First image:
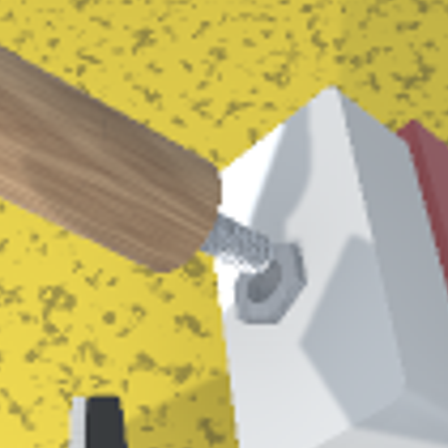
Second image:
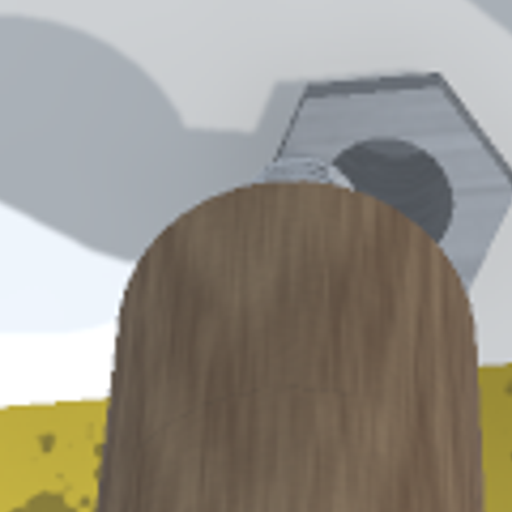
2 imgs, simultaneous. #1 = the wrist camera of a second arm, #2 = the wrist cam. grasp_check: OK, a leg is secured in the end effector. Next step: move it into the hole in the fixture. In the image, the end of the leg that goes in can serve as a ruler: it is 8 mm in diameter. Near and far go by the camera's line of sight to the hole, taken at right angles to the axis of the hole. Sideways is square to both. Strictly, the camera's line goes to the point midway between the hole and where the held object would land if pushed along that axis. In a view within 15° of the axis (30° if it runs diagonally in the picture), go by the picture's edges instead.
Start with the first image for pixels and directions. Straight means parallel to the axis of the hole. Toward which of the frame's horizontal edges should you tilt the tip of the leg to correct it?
Toward the bottom edge
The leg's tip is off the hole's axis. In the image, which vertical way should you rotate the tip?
Down
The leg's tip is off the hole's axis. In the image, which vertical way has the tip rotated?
Up
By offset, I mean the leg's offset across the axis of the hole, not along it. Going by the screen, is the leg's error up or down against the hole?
The error is up on the screen.
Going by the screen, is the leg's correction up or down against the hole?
The correction is down on the screen.
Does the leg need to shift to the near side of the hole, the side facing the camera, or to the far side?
near
